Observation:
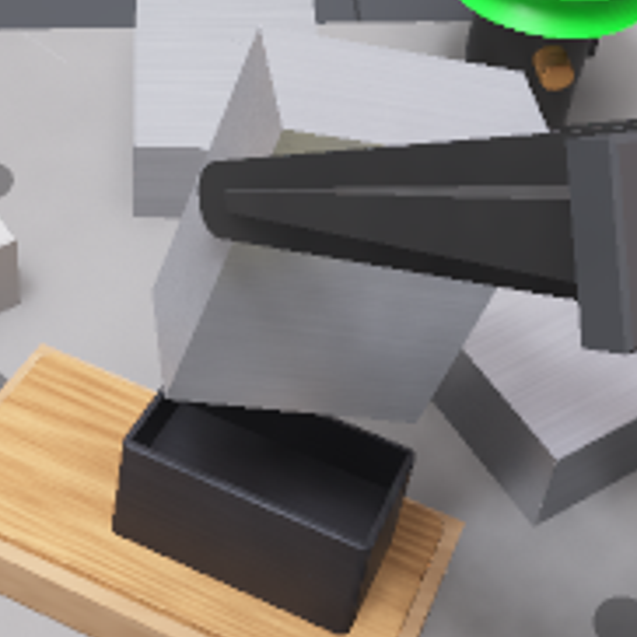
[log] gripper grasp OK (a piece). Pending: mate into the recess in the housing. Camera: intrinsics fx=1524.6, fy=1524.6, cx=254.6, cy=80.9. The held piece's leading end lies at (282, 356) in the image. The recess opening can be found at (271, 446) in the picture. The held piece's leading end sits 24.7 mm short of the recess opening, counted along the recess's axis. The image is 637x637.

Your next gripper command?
Tilt the piece's rear end 11° left and 4° to the far side, pivoting on its leading end. Twist it 33° clockwise, as seen from its rear end. Shift the piece 1 mm right and 4 mm to the far side. Then push it straight in.

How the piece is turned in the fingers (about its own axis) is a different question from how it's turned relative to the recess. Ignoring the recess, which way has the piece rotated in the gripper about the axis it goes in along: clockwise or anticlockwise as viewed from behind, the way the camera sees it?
clockwise

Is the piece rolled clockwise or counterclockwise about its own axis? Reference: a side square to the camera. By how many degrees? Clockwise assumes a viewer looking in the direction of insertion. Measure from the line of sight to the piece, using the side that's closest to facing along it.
29° counterclockwise

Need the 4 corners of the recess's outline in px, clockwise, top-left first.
(188, 360), (408, 452), (365, 542), (130, 440)

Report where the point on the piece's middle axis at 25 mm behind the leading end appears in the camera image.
(335, 251)

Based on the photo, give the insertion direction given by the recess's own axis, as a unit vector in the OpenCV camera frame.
[-0.14, 0.84, 0.53]

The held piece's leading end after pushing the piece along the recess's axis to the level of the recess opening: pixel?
(261, 462)

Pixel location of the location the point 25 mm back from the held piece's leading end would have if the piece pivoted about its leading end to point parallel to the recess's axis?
(307, 237)

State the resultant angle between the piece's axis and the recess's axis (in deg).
11
